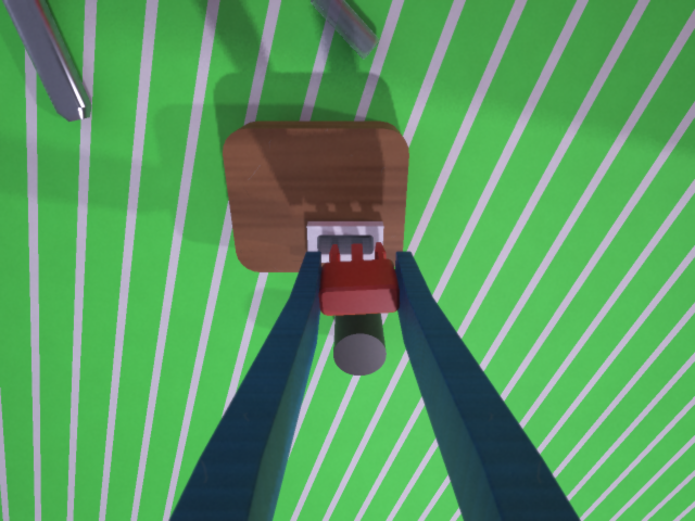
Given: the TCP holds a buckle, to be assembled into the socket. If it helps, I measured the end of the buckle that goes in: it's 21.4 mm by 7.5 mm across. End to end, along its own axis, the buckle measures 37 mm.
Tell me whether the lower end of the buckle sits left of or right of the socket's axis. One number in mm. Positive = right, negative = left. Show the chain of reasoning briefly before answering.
Leading end at (357, 251), socket at (345, 244)
Gap along the axis ≈ 2.7 mm
Pushed straight in, it lands at (357, 249)
Its miss has a component of 11.6 px right
Scale that way ≈ 2.5 px/mm
Offset = 11.6 / 2.5 = 4.6 mm
=> 4.6
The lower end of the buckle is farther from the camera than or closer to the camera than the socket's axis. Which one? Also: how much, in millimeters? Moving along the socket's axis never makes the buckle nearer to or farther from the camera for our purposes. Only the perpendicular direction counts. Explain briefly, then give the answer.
Leading end at (357, 251), socket at (345, 244)
Gap along the axis ≈ 2.7 mm
Pushed straight in, it lands at (357, 249)
Its miss has a component of 4.3 px farther from the camera
Scale that way ≈ 2.28 px/mm
Offset = 4.3 / 2.28 = 1.9 mm
=> 1.9 mm farther
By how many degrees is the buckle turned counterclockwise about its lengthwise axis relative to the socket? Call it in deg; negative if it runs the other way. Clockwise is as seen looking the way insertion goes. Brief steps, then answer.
Across its leading end, its midline runs from (332, 253) to (381, 250)
Matched to the socket, that would run from (332, 251) to (381, 251)
So it's rolled about 3° counterclockwise
=> 3
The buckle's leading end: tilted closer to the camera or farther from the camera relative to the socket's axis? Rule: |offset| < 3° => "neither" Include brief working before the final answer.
Leading end at (357, 251)
30 mm back along its center line: (359, 290)
If it were straight, that would be at (359, 290)
The difference has a component of 0.0 px farther from the camera
At about 2.62 px/mm, that's 0.0 / 2.62 = 0.0 mm
Its rear end leans asin(0.0 / 30) = 0° that way
=> neither
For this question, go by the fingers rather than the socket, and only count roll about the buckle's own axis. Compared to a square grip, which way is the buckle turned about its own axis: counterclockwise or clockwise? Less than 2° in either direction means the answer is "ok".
counterclockwise
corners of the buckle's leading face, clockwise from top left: (332, 244), (381, 241), (381, 259), (333, 261)
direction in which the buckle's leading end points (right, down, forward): [0.00, -0.44, 0.90]
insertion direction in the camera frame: [0.00, -0.44, 0.90]
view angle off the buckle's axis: 25°
